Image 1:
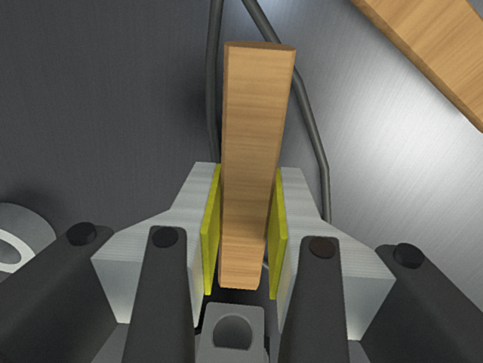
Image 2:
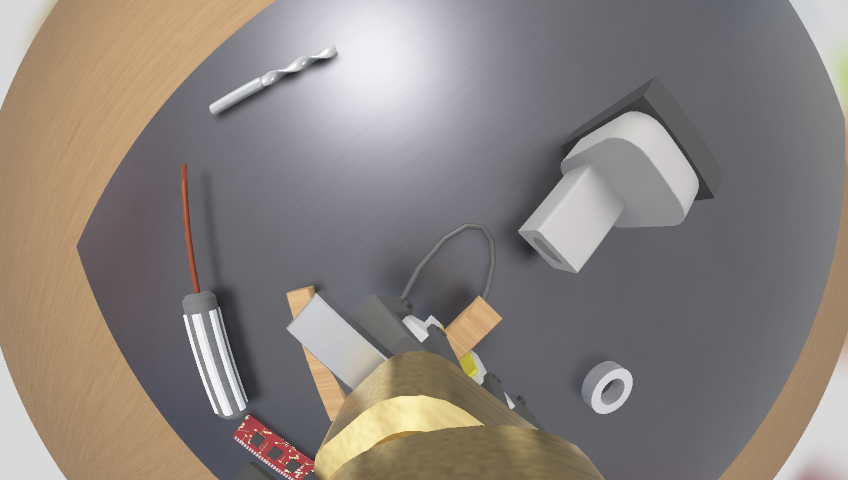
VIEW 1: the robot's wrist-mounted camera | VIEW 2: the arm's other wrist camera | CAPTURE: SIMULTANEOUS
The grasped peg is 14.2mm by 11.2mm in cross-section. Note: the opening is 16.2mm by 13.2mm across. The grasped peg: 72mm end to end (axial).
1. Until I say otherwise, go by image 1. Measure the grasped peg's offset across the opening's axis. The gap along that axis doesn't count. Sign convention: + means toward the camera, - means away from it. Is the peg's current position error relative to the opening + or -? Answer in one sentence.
The error is -.
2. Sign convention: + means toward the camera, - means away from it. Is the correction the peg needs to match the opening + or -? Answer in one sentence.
The correction is +.
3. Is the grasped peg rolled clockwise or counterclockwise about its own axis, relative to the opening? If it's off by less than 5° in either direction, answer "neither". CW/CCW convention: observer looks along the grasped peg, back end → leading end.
neither
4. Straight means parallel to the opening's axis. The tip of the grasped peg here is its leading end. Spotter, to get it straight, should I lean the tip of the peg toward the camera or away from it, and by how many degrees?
Away from the camera, 2.1°
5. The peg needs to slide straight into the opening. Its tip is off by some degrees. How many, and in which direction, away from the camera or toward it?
2.1 degrees, toward the camera.
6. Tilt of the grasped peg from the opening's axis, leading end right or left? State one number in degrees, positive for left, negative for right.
1.4
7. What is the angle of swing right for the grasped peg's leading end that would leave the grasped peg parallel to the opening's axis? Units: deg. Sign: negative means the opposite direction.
1.4
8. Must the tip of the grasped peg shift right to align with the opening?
No
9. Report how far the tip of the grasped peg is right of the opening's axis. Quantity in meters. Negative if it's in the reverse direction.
0.0013
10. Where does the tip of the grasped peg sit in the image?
(238, 278)
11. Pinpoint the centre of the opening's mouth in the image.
(232, 333)
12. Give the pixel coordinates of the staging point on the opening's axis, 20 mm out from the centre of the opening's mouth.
(233, 306)
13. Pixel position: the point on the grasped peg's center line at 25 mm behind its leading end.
(243, 223)
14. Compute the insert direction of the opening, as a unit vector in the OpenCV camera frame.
[-0.04, 0.81, 0.58]
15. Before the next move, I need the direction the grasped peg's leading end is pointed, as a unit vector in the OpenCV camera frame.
[-0.06, 0.83, 0.55]
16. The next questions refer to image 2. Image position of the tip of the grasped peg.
(490, 307)
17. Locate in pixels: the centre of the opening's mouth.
(546, 251)
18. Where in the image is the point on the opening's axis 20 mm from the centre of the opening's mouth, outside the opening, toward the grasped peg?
(515, 286)
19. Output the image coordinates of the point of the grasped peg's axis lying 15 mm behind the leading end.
(465, 331)
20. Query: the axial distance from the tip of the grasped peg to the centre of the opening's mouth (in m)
0.0333 m
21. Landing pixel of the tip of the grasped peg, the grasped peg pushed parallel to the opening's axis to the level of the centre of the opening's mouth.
(542, 248)
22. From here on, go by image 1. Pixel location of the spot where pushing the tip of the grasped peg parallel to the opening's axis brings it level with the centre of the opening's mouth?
(236, 327)
